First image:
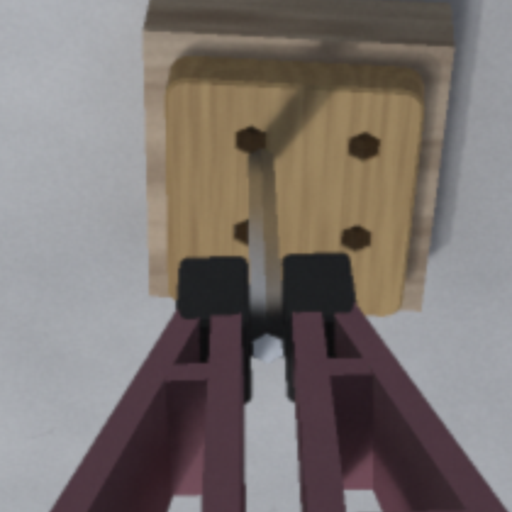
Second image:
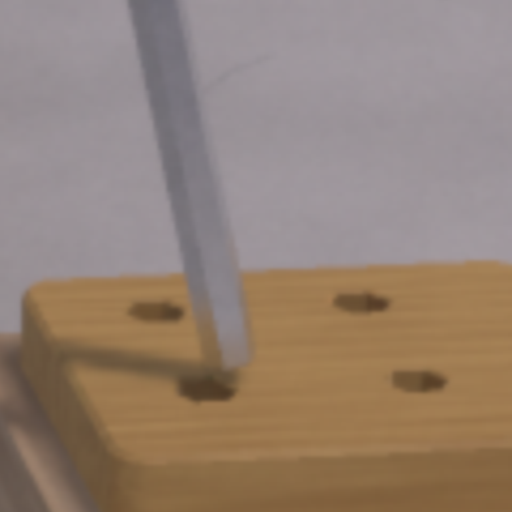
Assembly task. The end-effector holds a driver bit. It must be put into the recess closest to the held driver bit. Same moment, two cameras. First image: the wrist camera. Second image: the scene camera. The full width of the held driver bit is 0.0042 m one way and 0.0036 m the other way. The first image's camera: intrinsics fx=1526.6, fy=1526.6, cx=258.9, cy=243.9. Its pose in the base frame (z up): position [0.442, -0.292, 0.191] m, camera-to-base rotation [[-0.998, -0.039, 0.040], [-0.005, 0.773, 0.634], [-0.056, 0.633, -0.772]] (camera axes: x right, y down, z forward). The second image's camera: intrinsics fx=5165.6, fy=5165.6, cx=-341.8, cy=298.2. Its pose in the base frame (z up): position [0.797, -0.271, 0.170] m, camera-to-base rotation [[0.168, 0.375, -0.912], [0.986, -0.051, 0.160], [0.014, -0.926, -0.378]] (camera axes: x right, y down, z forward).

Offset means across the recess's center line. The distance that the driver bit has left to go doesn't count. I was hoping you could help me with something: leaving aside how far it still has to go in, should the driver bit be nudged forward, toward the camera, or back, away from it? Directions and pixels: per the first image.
forward

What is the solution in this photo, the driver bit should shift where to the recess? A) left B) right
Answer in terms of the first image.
A

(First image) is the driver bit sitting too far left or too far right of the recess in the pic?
too far right

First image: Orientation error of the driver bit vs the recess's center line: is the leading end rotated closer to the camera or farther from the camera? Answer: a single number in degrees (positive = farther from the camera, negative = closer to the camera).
+14

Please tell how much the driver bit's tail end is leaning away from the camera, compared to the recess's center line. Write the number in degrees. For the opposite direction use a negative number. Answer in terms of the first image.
-14
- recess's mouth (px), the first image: (251, 141)
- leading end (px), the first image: (261, 161)
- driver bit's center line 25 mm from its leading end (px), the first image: (263, 239)
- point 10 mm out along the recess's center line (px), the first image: (246, 184)
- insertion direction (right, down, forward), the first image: [0.06, -0.63, 0.77]
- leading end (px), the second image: (231, 361)
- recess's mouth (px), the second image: (204, 389)
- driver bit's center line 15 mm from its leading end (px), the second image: (193, 178)
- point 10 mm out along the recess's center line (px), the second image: (211, 265)
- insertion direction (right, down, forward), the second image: [-0.01, 0.93, 0.38]
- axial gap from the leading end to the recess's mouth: 1.5 mm
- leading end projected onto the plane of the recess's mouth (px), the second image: (230, 380)
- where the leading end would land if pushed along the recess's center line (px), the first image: (261, 155)

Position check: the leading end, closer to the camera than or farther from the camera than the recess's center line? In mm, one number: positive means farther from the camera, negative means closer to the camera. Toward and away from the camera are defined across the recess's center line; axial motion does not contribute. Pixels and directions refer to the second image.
+2.1

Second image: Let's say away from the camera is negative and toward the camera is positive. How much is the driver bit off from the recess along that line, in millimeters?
-2.1 mm
